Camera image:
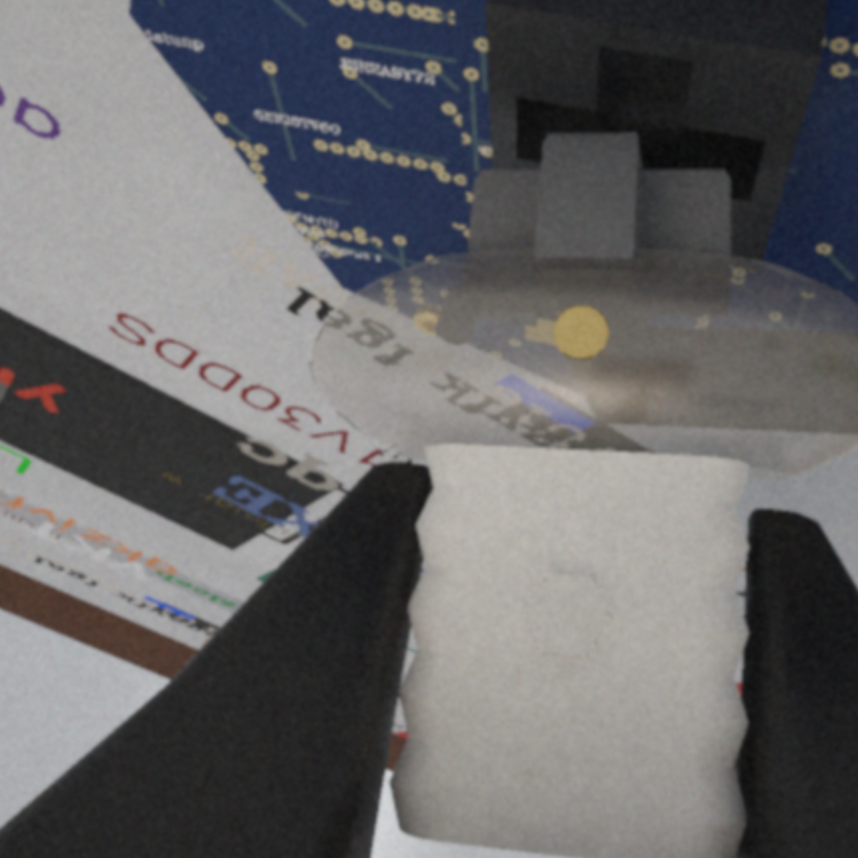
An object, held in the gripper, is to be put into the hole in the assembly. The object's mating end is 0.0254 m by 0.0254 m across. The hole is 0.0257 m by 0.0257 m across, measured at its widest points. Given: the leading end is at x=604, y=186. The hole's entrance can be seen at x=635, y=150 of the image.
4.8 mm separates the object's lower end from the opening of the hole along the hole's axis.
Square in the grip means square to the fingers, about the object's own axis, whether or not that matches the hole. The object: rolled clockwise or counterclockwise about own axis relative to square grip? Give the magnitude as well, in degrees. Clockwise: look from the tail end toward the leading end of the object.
7° counterclockwise
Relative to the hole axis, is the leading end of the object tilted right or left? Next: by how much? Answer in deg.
11° left
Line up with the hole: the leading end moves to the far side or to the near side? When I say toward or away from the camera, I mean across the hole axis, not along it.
Near side
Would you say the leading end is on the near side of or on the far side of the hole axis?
Far side
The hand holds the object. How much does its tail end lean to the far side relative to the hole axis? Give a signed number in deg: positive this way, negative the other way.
19
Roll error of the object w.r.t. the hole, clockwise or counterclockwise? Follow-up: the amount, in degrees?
6° counterclockwise
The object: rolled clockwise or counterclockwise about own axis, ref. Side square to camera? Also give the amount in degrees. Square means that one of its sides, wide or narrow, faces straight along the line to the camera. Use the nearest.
7° counterclockwise
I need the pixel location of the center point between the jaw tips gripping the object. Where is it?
x=591, y=494
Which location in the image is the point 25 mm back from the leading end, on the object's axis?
x=591, y=427
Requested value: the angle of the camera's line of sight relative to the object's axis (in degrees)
66
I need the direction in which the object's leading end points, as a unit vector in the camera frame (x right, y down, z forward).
[0.07, -0.94, 0.32]
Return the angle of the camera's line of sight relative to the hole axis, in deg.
45
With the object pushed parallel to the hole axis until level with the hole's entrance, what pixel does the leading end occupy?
x=614, y=153
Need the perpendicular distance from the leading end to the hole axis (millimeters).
2.4
